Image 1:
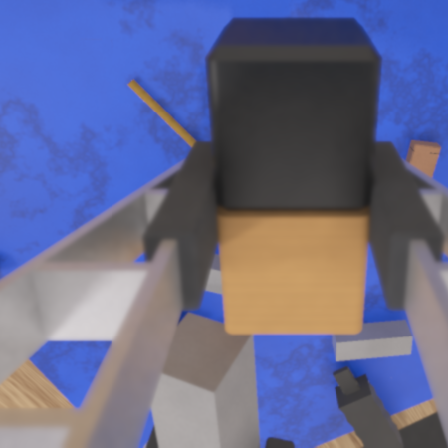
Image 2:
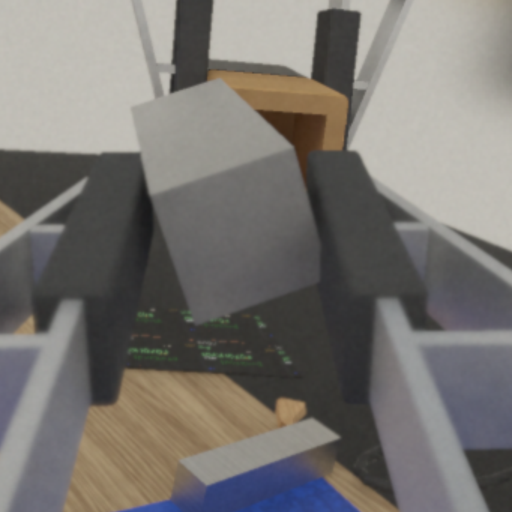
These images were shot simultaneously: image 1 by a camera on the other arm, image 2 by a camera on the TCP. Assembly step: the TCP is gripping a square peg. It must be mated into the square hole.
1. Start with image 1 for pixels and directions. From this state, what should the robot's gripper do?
Turn the square peg 23 degrees clockwise, as seen from its back end. Shift the square peg 18.2 mm right and 2.2 mm to the far side. Then slide it straight in.

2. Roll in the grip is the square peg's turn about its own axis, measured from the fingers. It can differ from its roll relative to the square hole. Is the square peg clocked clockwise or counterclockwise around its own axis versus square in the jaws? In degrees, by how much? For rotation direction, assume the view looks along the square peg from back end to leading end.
16 degrees counterclockwise

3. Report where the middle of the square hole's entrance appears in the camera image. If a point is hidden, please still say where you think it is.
(293,289)

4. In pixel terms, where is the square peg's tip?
(200,348)

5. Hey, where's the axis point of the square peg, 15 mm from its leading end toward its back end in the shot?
(206,402)

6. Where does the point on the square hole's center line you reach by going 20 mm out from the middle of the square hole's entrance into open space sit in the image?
(293,366)

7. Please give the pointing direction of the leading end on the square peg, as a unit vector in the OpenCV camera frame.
[-0.01, -0.90, -0.43]

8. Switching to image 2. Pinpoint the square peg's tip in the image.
(189,136)

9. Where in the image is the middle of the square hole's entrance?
(279,154)

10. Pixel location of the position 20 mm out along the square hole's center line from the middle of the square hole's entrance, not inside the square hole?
(306,183)

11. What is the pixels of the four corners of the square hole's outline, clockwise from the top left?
(240,108), (327,114), (316,199), (231,194)

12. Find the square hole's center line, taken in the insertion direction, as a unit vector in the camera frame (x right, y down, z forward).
[-0.16, -0.24, 0.96]

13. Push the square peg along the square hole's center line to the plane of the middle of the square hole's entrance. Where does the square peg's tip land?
(182,123)

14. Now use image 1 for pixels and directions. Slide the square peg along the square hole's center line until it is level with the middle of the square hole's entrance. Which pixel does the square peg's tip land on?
(195,305)

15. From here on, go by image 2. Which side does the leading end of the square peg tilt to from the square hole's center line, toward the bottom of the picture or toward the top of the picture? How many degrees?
1 degree up
